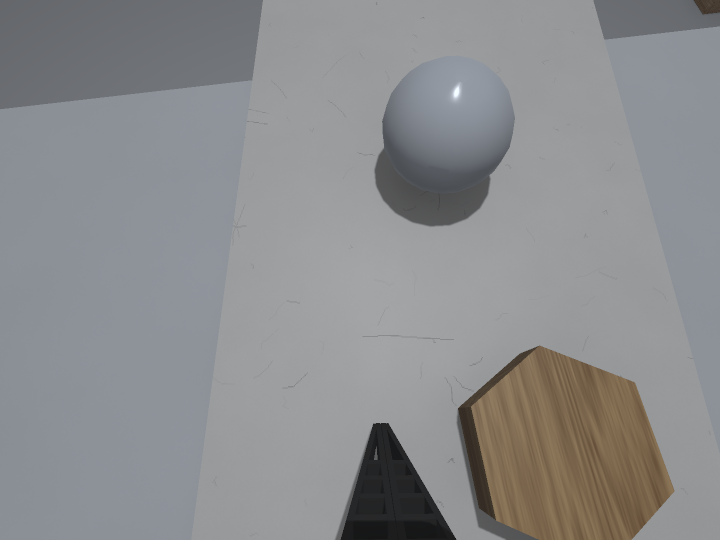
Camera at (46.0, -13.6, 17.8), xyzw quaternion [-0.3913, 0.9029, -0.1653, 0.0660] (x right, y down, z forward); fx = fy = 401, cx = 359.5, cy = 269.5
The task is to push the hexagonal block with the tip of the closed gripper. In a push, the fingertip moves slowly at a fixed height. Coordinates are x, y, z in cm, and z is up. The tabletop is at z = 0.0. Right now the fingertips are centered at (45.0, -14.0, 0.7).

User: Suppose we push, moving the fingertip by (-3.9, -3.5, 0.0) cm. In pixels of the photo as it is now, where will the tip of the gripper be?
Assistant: (513, 443)

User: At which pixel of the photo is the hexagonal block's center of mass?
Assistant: (556, 445)

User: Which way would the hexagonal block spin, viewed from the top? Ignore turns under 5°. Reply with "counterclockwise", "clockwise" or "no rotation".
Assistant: no rotation
